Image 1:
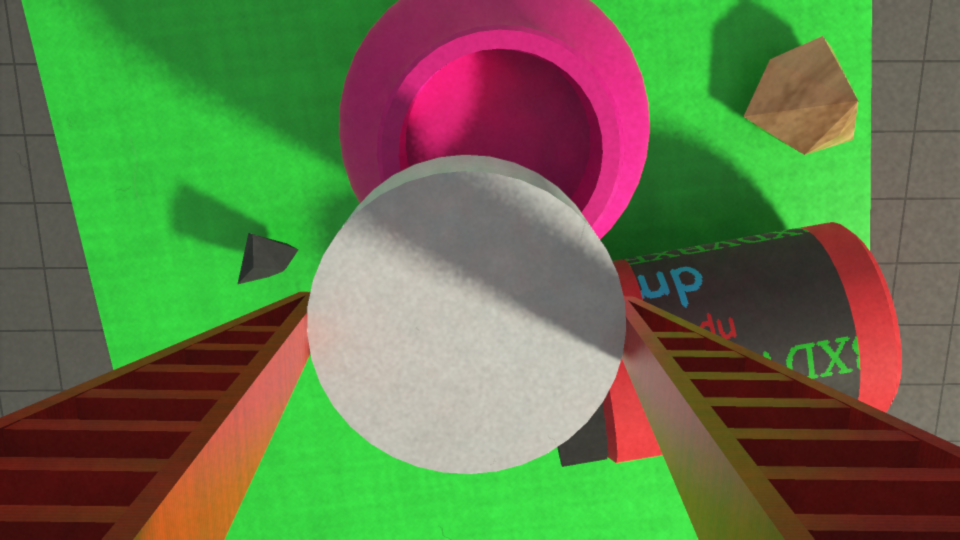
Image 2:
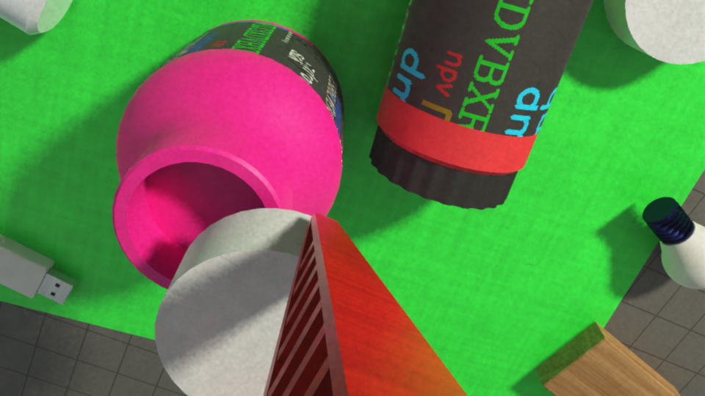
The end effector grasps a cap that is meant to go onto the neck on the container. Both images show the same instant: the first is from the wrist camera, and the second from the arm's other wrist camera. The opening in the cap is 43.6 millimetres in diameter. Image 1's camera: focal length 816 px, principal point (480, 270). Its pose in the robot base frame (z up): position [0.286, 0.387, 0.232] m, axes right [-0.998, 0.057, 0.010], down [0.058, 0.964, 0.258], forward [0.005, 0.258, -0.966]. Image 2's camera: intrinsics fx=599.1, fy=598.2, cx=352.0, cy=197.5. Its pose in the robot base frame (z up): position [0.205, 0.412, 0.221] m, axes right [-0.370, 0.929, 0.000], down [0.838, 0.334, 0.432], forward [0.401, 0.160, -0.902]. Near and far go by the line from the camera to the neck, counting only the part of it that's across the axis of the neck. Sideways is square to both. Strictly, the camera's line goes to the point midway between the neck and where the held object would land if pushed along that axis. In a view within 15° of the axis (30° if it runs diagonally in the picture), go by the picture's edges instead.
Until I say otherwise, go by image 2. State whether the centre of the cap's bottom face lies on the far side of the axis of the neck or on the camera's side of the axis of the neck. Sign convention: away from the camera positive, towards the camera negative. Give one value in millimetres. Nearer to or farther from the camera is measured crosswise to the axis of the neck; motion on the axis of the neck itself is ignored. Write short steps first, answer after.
Leading end at (275, 293), neck at (199, 228)
Gap along the axis ≈ 6.0 mm
Pushed straight on, it lands at (277, 279)
Its miss has a component of 26.3 px away from the camera
Scale that way ≈ 3.48 px/mm
Offset = 26.3 / 3.48 = 7.6 mm
Answer: 7.6
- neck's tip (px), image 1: (500, 154)
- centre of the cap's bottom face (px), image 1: (467, 293)
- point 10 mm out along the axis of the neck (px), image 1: (503, 161)
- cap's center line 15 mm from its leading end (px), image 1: (467, 322)
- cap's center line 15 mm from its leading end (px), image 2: (267, 333)
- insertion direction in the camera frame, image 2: [0.00, -0.43, 0.90]
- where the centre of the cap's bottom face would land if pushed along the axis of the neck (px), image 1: (467, 283)
